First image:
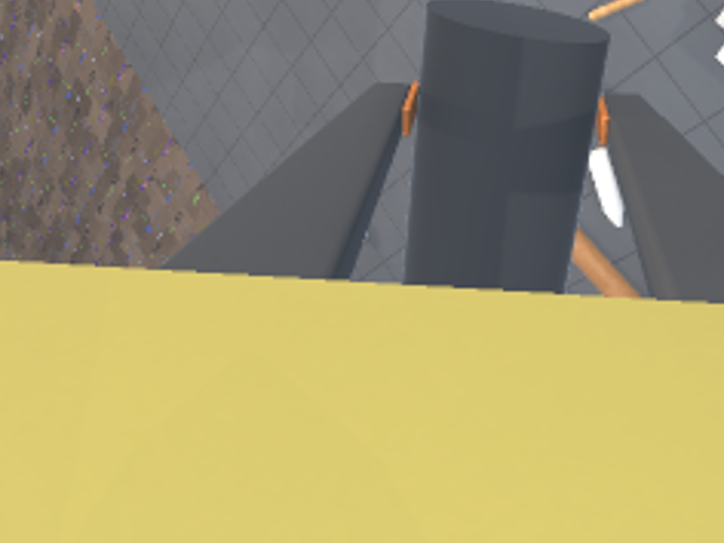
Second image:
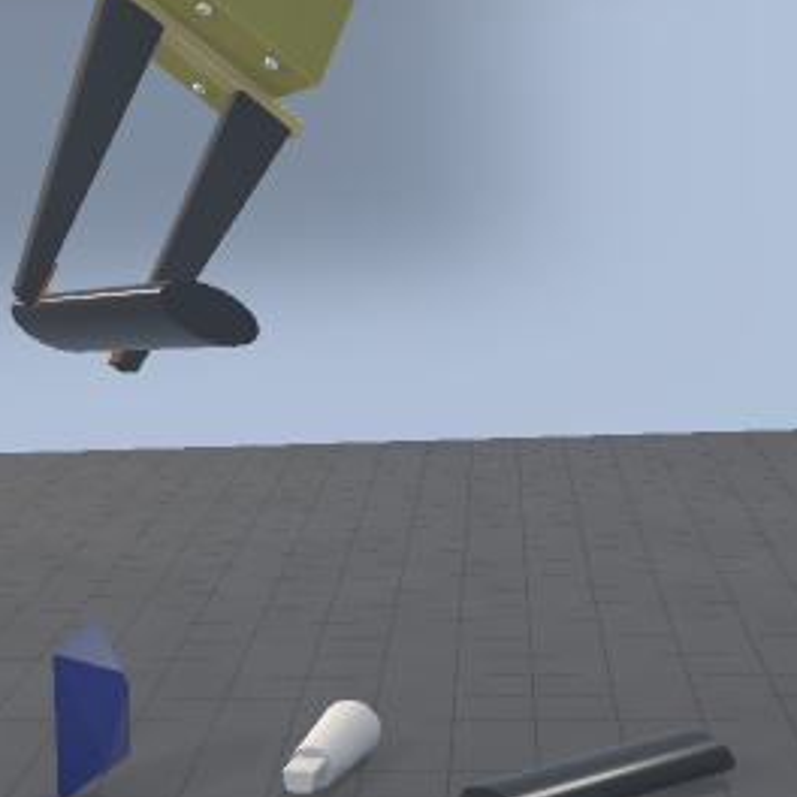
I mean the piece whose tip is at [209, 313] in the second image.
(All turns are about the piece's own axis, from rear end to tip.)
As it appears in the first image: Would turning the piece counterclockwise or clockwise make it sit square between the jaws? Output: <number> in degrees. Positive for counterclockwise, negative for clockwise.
11

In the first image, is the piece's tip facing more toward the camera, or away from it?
away

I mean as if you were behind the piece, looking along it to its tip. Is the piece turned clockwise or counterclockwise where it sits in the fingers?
clockwise

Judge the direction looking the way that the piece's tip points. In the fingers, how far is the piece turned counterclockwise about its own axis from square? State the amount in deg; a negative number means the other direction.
-11
